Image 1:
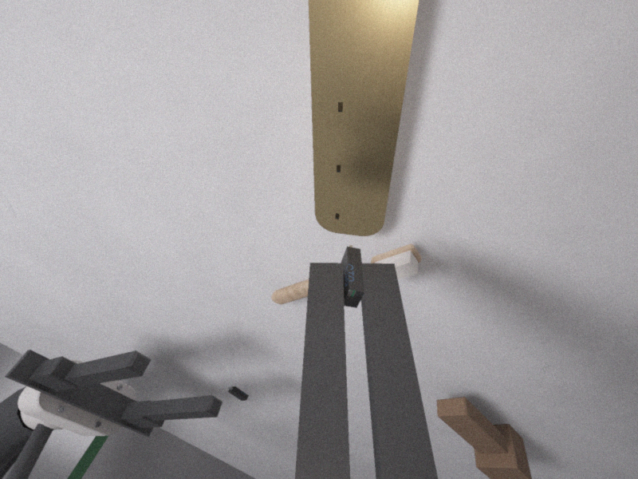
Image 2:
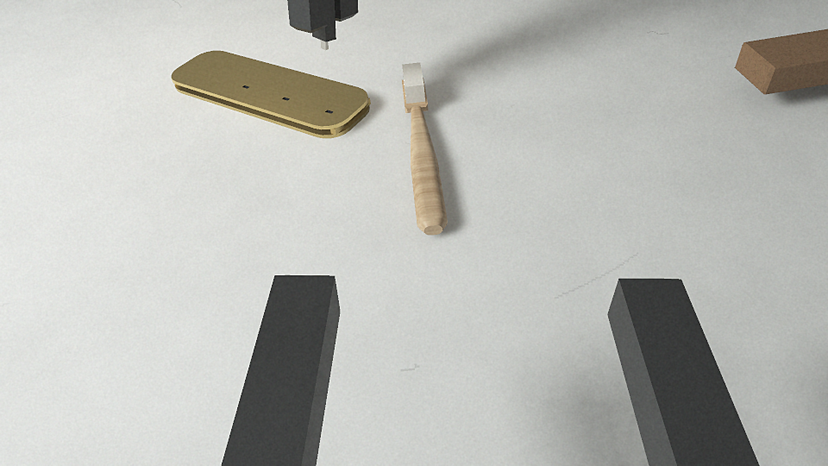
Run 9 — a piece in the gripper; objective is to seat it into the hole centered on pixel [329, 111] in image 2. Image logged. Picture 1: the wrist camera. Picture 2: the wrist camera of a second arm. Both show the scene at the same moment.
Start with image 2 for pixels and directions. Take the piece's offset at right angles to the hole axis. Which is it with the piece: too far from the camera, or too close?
Too far from the camera, 10 mm.
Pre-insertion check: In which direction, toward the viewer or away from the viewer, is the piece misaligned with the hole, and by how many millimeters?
Away from the viewer, 10 mm
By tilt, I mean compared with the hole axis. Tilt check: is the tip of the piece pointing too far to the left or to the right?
left
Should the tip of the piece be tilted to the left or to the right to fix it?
The tip should be tilted to the right.
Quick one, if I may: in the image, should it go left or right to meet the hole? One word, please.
left
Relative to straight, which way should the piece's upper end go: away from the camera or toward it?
Its upper end should go toward the camera.
